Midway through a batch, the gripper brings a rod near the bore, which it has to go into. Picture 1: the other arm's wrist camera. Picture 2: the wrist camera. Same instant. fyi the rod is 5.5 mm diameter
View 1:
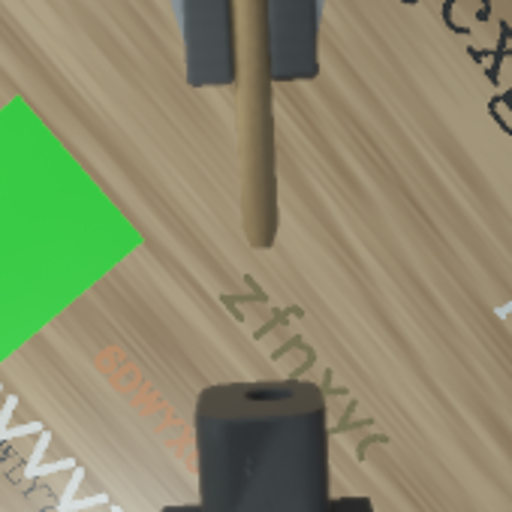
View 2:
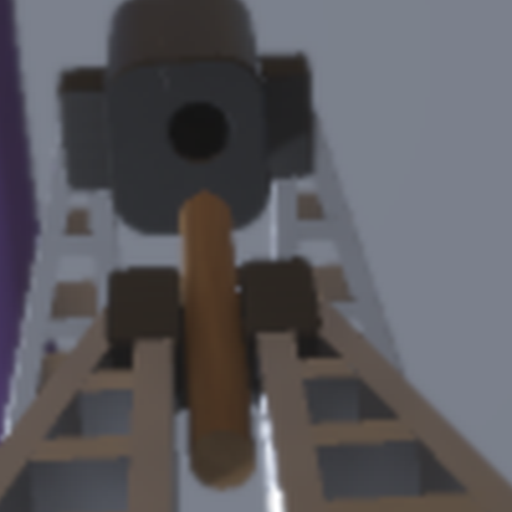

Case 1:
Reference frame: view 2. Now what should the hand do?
It's lined up and straight, so push it straight in.
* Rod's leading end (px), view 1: (261, 247)
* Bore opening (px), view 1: (269, 394)
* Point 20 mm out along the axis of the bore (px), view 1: (262, 266)
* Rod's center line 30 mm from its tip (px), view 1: (250, 43)
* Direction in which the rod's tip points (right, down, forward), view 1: [0.06, 0.98, 0.18]
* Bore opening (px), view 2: (199, 132)
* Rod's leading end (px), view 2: (204, 205)
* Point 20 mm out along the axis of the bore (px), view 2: (204, 195)
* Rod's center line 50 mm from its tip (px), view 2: (221, 444)
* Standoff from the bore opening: 22.9 mm
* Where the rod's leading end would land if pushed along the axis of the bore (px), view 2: (199, 132)
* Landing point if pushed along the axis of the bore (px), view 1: (269, 394)
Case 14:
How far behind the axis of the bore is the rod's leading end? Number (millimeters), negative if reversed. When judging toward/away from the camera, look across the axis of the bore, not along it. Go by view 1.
0.0
